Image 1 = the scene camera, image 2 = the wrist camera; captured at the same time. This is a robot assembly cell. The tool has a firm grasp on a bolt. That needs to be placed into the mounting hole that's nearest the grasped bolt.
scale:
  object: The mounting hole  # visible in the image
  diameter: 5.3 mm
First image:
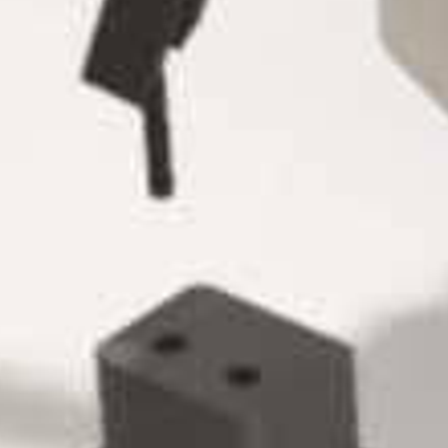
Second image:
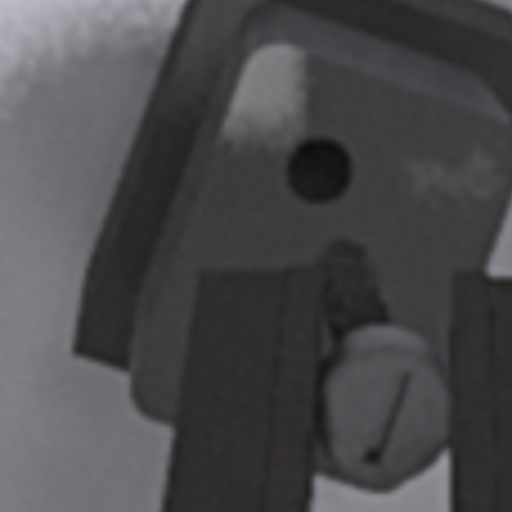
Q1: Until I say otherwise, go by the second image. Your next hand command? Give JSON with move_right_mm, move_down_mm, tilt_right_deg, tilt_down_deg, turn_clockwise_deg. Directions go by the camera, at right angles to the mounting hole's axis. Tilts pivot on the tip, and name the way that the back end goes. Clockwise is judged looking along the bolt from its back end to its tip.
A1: {"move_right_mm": -0.1, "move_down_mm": -0.6, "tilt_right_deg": 0, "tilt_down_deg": 0, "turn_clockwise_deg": 0}
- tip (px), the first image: (161, 194)
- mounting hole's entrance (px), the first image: (170, 344)
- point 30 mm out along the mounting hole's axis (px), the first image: (155, 161)
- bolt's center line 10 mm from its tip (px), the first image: (156, 131)
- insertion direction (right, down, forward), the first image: [-0.01, 0.80, 0.60]
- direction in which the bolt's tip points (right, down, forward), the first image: [-0.01, 0.81, 0.59]
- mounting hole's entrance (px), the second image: (319, 170)
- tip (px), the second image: (343, 266)
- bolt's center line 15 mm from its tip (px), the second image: (363, 334)
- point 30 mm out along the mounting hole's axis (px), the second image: (347, 280)
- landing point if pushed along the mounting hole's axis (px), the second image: (321, 178)
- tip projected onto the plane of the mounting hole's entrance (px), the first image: (174, 344)
